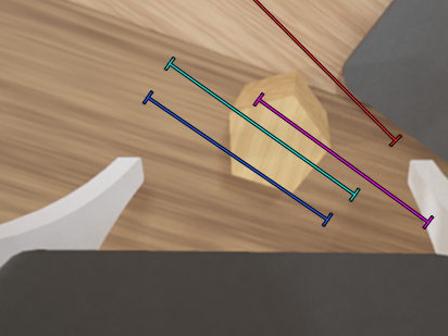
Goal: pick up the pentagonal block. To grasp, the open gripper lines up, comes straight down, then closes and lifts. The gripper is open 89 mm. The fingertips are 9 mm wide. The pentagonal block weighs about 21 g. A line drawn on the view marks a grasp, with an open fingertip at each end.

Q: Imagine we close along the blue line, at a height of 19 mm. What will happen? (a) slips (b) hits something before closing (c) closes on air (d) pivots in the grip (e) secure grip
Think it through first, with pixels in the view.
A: Open fingertips: (147, 97) and (327, 219)
Way in: clear.
The fingers overlap it by 21 mm from their tips.
They meet a corner or a slope.
That's too steep for friction to hold.
Answer: a
